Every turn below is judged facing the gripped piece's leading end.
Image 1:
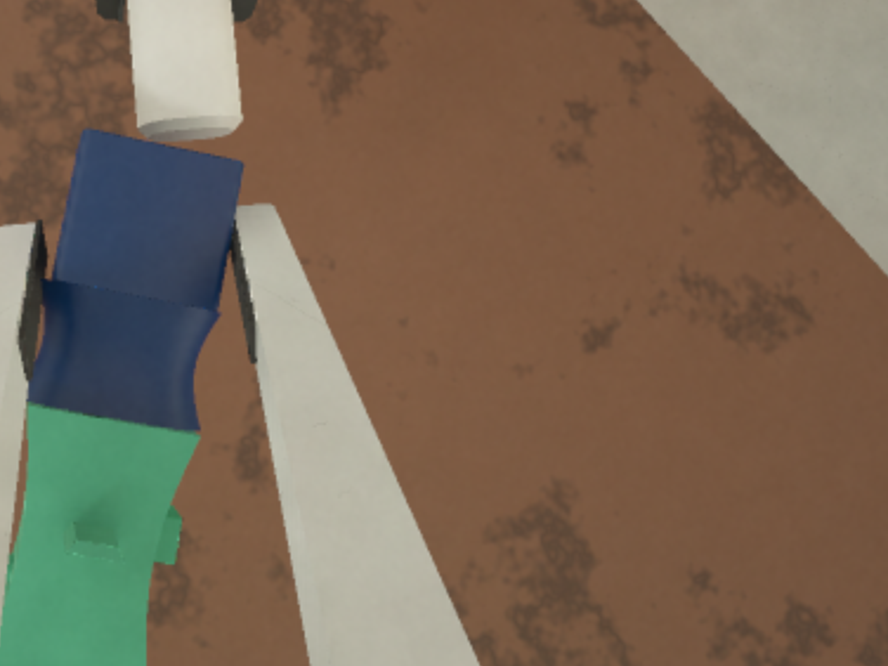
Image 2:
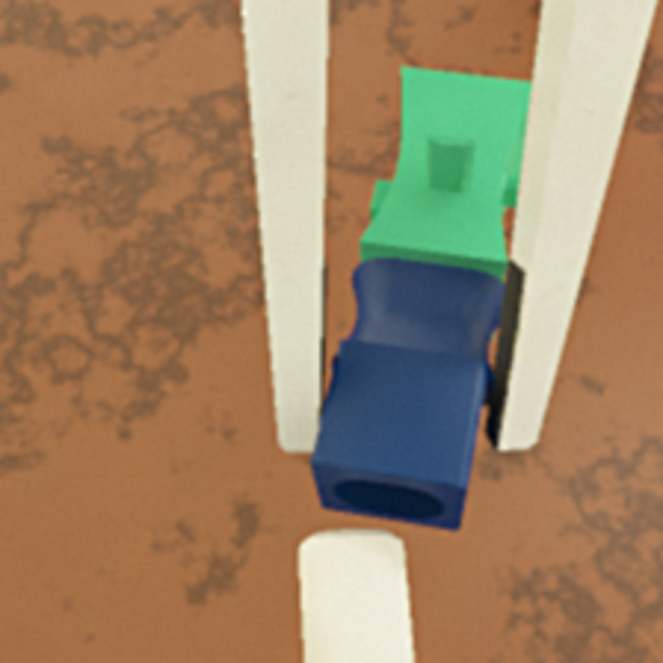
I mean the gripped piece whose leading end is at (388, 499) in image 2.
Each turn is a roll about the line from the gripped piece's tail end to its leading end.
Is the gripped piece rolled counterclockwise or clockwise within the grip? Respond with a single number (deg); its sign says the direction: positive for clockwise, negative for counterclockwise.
-9
